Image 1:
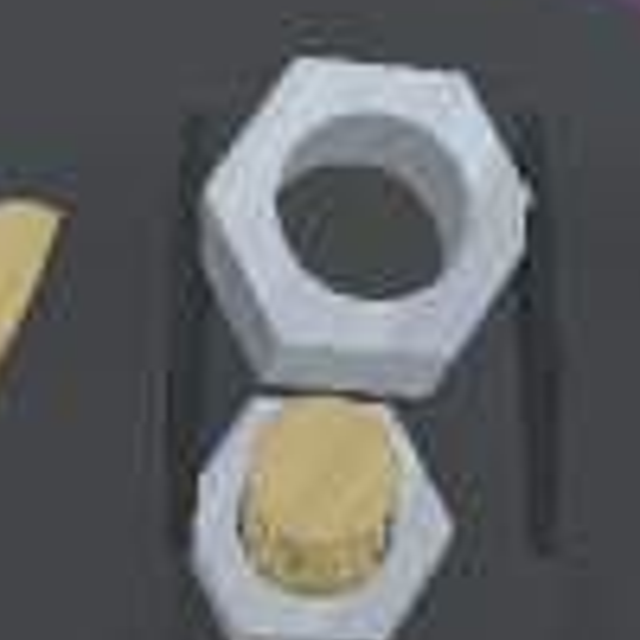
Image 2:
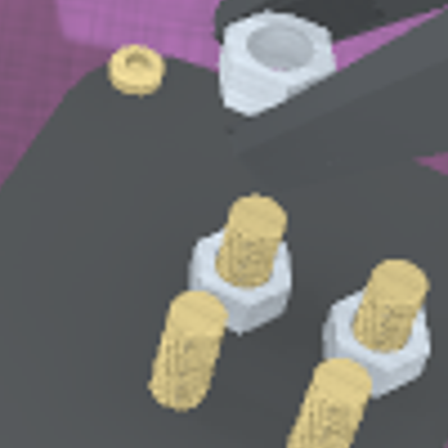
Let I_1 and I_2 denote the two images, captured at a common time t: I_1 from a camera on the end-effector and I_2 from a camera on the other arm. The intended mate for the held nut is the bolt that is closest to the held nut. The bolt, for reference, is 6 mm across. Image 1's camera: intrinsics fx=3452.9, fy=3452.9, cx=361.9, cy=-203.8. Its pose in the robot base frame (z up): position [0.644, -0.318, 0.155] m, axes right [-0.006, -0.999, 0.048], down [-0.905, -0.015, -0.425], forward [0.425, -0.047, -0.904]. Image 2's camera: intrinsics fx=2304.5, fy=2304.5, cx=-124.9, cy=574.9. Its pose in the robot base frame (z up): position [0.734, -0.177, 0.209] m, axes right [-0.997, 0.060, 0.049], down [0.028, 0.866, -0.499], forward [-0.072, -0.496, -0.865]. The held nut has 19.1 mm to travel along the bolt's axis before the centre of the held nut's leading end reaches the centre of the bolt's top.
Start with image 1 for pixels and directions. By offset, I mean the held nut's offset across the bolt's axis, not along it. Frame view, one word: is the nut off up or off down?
up
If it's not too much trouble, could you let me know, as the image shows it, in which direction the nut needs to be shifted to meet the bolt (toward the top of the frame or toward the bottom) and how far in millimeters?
Toward the bottom of the frame, 2.5 mm
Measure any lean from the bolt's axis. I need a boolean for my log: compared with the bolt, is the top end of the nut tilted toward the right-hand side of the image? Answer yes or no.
yes
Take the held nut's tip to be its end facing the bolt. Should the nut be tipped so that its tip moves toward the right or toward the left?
Its tip should move toward the right.
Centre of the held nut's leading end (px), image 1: (349, 252)
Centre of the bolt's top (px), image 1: (323, 468)
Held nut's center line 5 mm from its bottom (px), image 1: (373, 206)
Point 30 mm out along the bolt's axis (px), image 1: (361, 222)
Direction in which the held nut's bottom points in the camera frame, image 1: [-0.16, 0.42, 0.90]
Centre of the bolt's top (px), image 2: (258, 216)
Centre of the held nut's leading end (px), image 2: (270, 89)
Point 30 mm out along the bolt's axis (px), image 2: (321, 8)
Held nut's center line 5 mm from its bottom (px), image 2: (280, 48)
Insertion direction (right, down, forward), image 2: [-0.05, 0.50, 0.87]
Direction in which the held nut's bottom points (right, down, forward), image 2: [-0.05, 0.59, 0.81]
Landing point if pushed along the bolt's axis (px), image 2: (233, 215)
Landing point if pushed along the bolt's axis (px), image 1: (327, 403)
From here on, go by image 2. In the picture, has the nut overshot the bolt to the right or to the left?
It has overshot to the left.
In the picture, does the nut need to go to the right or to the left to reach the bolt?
It needs to go to the right.
